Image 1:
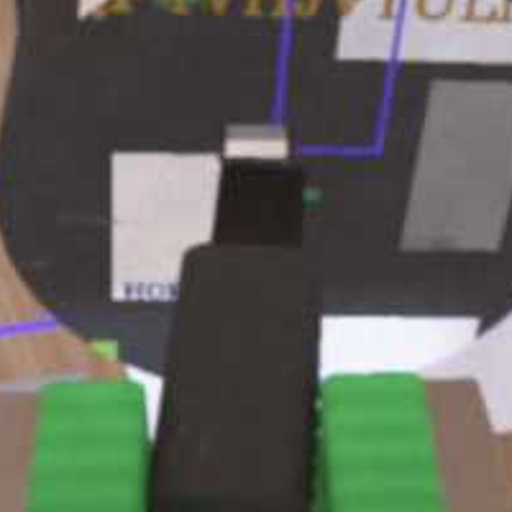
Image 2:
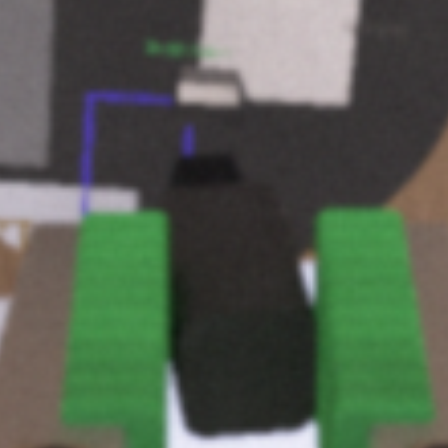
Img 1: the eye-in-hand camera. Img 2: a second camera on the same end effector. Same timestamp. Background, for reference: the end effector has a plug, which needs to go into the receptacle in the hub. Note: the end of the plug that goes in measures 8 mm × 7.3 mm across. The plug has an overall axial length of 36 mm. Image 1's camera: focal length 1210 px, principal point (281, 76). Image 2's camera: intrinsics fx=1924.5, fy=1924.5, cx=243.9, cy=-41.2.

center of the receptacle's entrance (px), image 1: (256, 153)
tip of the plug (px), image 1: (263, 190)
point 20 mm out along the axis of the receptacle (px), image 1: (267, 295)
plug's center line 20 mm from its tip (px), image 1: (246, 365)
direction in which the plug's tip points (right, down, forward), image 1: [0.06, -0.66, 0.75]
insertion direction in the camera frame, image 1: [-0.07, -0.60, 0.80]
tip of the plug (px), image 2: (205, 184)
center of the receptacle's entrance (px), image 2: (208, 97)
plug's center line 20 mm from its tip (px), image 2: (228, 282)
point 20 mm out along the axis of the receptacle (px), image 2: (205, 199)
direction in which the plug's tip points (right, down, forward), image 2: [-0.13, -0.36, 0.92]
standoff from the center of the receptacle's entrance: 10.5 mm
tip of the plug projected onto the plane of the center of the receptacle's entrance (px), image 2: (207, 132)
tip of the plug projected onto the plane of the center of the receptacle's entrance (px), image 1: (257, 121)
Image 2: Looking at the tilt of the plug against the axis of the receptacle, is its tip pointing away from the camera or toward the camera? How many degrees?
5° away
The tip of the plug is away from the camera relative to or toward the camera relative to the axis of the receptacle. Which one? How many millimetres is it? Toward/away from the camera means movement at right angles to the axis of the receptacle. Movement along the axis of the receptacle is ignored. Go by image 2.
4.3 mm away
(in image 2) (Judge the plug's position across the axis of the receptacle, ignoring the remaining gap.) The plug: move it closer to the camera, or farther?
Closer
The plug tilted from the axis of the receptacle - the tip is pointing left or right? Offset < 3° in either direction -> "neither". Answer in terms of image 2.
left
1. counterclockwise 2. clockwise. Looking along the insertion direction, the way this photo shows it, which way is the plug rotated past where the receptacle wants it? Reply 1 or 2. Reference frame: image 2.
1
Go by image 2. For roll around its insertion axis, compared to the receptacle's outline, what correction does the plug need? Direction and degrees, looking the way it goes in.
Clockwise 4°
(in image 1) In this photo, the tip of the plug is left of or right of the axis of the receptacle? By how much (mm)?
0.4 mm right
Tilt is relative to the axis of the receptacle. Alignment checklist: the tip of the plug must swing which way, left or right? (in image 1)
left
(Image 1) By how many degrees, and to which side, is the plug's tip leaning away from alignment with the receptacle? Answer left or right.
7 degrees, right
